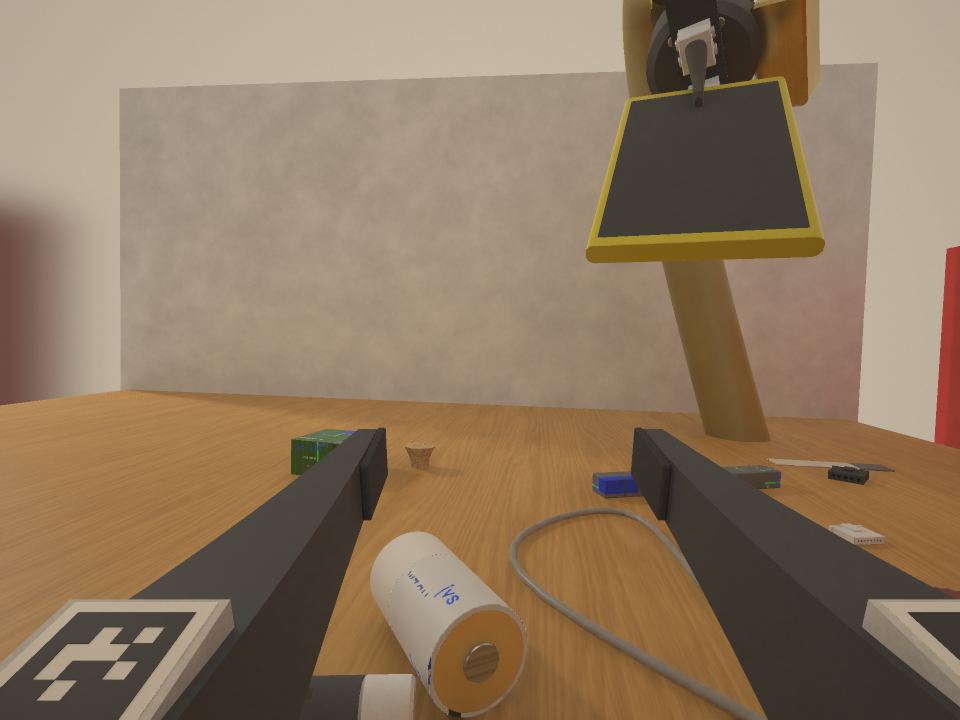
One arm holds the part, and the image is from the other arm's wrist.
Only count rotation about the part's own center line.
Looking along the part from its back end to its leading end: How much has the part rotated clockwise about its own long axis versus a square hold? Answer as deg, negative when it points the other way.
-12
